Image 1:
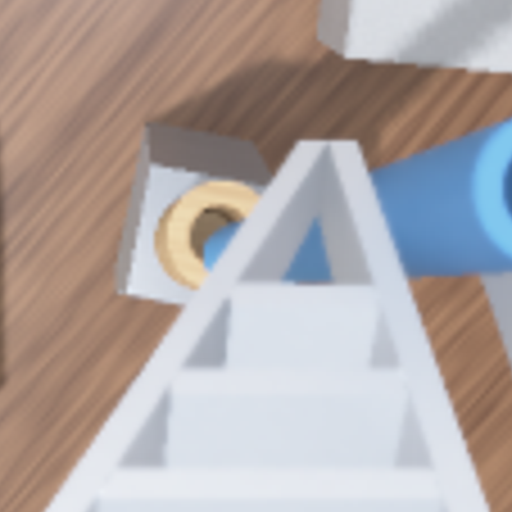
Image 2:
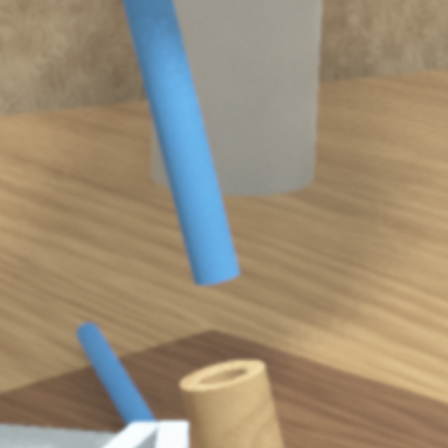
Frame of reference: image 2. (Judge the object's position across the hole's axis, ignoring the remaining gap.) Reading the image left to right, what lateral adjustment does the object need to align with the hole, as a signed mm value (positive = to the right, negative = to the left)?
-2 mm
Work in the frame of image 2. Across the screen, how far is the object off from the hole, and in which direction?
2 mm to the right
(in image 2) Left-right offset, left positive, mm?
-2 mm
